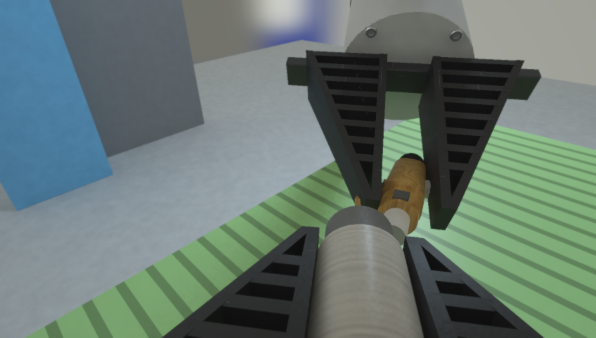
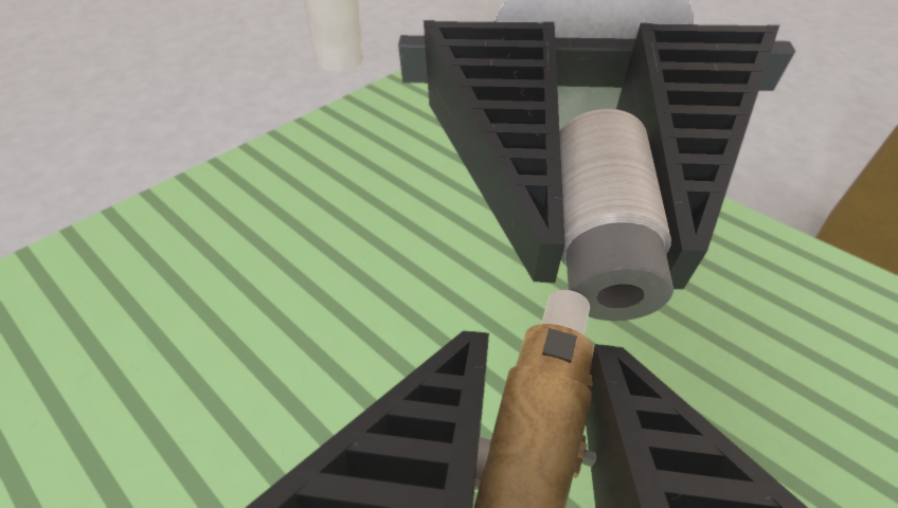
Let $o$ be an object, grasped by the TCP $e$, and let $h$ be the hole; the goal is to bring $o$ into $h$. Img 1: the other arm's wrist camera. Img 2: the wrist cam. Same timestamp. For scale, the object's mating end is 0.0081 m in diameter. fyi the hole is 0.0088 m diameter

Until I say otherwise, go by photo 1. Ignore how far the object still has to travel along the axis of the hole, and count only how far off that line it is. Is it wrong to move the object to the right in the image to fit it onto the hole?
Yes
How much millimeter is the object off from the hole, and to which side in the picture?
9.4 mm to the right
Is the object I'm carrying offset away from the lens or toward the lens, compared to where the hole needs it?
It's offset away from the lens.
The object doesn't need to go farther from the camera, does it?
No, it doesn't.
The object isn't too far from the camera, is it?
Yes, it is.
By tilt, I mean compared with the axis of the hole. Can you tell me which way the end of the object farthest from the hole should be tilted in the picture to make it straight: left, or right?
Left
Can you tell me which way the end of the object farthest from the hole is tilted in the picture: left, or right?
Right
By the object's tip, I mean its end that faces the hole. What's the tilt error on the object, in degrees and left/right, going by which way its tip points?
15° left
